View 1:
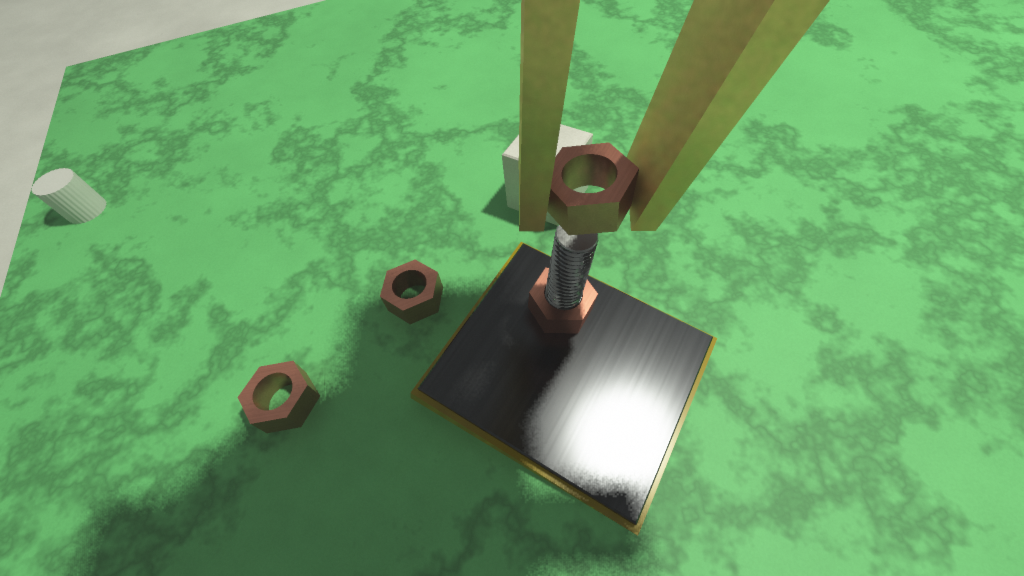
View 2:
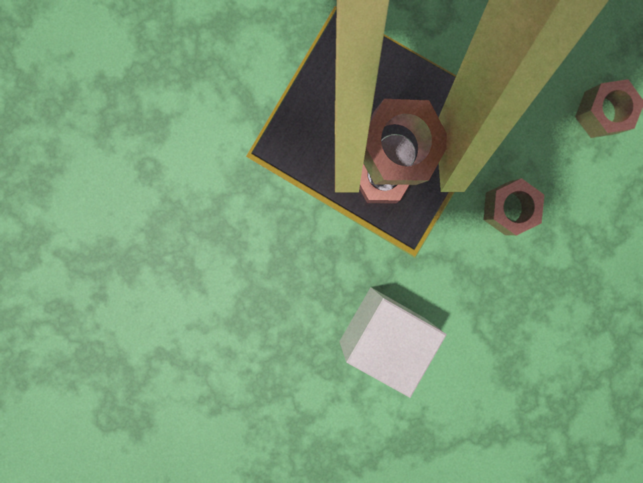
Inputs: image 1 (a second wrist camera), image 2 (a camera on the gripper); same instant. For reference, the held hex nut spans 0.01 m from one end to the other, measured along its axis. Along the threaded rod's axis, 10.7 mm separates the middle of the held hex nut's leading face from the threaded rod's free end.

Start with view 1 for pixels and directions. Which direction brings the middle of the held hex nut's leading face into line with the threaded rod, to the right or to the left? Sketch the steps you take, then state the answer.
Leading end at (588, 204), threaded rod at (577, 233)
Gap along the axis ≈ 10.7 mm
Pushed straight on, it lands at (582, 230)
Its miss has a component of 4.3 px to the right
Scale that way ≈ 3.8 px/mm
Offset = 4.3 / 3.8 = 1.1 mm
Answer: Left
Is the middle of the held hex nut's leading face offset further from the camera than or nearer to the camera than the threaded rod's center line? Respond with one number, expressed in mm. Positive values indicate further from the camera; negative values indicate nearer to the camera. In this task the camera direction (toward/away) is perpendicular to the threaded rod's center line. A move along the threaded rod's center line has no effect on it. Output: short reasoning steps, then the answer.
View 1: leading end at (588, 204), threaded rod at (577, 233)
View 2: leading end at (395, 148), threaded rod at (395, 153)
Let g be the gap along the axis, d the offset away from view 1's camera, and s the offset to the right in view 1
s ≈ 1.1 mm
In view 1 it looks 7.6 mm out along the axis: 0.62 g + 0.78 d - 0.01 s = 7.6
In view 2 it looks 1.2 mm out along the axis: 0.25 g - 0.94 d - 0.24 s = 1.2
Solving: g = 10.7 mm, d = 1.3 mm
Answer: 1.3
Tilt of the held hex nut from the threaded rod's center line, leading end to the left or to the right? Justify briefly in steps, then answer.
Leading end at (588, 204)
10 mm back along its center line: (589, 173)
If it were straight, that would be at (596, 174)
The difference has a component of 6.9 px to the left
At about 4.43 px/mm, that's 6.9 / 4.43 = 1.6 mm
Its tail end leans asin(1.6 / 10) = 9° that way, so its leading end points to the right
Answer: Right
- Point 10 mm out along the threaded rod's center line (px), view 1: (582, 208)
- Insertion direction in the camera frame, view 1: [-0.02, 0.51, 0.86]
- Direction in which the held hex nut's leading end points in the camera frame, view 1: [0.13, 0.54, 0.83]
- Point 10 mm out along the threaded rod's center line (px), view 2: (400, 145)
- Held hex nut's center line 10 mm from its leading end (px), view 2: (406, 140)
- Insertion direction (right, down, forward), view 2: [0.03, 0.01, 1.00]
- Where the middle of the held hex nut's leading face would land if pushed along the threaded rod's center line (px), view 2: (390, 157)
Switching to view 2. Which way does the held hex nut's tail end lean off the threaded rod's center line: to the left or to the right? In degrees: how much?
9° right
